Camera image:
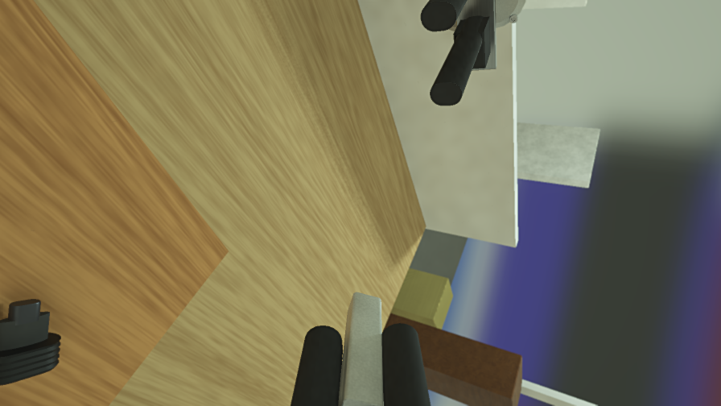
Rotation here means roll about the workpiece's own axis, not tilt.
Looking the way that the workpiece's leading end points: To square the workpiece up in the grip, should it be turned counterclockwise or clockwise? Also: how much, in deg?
Counterclockwise, 18°
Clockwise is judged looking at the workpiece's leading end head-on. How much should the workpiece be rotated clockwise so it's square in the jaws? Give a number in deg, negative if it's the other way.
18
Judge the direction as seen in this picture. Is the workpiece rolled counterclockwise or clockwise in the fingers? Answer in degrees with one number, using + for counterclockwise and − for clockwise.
-18
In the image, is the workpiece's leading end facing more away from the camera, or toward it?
Away
